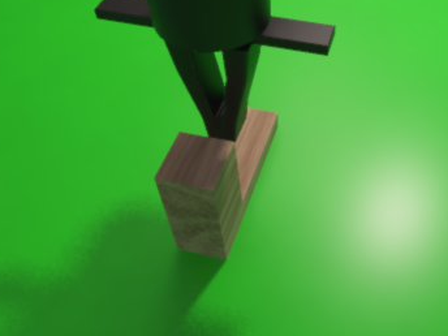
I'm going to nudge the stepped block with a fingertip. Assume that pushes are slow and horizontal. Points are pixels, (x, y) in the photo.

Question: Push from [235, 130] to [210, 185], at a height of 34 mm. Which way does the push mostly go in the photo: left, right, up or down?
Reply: down

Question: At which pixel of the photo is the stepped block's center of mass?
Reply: [217, 183]

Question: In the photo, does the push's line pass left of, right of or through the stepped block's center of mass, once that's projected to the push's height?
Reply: Through it

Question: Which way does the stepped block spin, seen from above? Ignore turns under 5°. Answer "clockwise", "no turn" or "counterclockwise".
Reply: no turn
